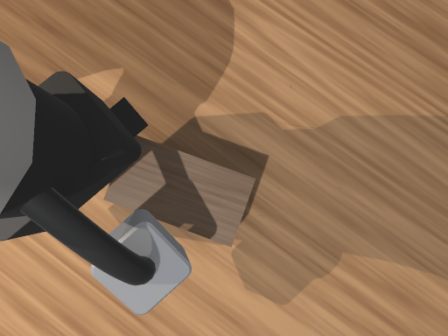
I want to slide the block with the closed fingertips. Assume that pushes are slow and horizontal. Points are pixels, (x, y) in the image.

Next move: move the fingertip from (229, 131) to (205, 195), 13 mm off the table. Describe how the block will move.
It slides, and turns clockwise by about 40° (seen from above).
